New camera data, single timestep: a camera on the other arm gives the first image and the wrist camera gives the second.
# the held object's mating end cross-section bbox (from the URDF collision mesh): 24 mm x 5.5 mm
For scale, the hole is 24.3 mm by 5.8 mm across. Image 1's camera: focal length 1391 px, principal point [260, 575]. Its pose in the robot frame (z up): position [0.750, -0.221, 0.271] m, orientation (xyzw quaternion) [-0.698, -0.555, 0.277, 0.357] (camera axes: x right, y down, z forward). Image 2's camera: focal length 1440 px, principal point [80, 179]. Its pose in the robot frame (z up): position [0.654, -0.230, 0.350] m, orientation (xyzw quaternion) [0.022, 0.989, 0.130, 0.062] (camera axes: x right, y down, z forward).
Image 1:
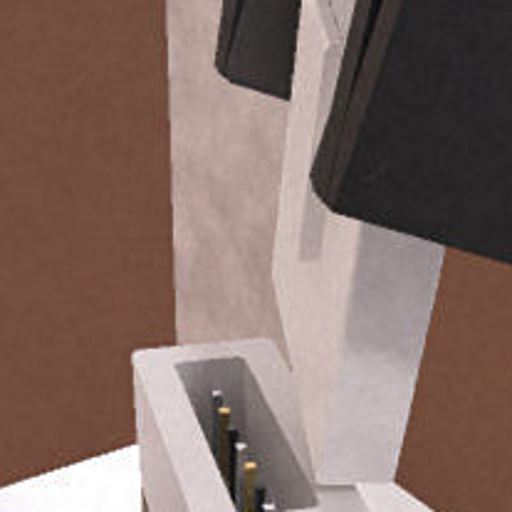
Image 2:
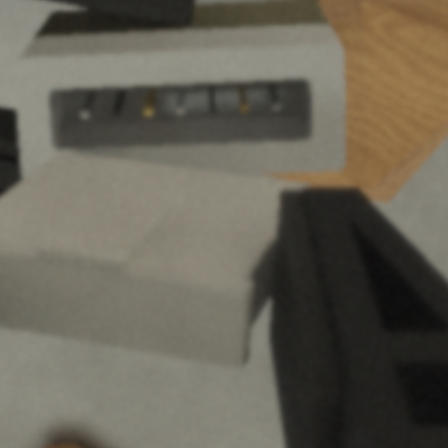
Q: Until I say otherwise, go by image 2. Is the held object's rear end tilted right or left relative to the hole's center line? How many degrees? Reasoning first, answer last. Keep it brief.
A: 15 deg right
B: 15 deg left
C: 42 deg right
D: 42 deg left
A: Leading end at [180, 195]
20 mm back along its center line: [109, 269]
If it were straight, that would be at [175, 263]
The difference has a component of 66.1 px left
At about 12.73 px/mm, that's 66.1 / 12.73 = 5.2 mm
Its rear end leans asin(5.2 / 20) = 15° that way, so its leading end points right
Answer: B

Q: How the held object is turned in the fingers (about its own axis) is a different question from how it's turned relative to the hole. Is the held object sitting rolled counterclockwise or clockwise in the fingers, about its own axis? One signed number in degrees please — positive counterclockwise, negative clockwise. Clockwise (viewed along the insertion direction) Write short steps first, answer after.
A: Across its leading end, its midline runs from [57, 178] to [309, 212]
Square in the fingers, that would run from [57, 182] to [310, 208]
So it's rolled about 2° clockwise
Answer: -2

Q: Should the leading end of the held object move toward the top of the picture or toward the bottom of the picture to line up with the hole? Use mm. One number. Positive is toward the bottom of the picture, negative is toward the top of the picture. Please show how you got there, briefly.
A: Leading end at [180, 195], hole at [179, 114]
Gap along the axis ≈ 4.0 mm
Pushed straight in, it lands at [180, 183]
Its miss has a component of 68.8 px toward the bottom of the picture
Scale that way ≈ 10.44 px/mm
Offset = 68.8 / 10.44 = 6.6 mm
Answer: -6.6

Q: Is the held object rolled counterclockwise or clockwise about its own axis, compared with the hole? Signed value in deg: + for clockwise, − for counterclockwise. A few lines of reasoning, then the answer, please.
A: Across its leading end, its midline runs from [57, 178] to [309, 212]
Matched to the hole, that would run from [57, 190] to [310, 200]
So it's rolled about 5° clockwise
Answer: +5

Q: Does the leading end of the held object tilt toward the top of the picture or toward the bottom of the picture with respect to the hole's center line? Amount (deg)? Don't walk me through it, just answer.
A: 2 deg up

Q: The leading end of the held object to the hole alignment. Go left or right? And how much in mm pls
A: 0.2 mm left
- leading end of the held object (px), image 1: [328, 371]
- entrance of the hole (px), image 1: [241, 428]
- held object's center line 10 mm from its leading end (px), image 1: [345, 260]
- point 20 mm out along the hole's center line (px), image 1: [238, 163]
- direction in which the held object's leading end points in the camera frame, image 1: [-0.09, 0.65, 0.75]
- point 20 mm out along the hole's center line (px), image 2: [175, 168]
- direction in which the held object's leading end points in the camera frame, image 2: [0.34, -0.28, 0.90]
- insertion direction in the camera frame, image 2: [0.08, -0.26, 0.96]
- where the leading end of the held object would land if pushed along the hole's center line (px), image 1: [326, 420]
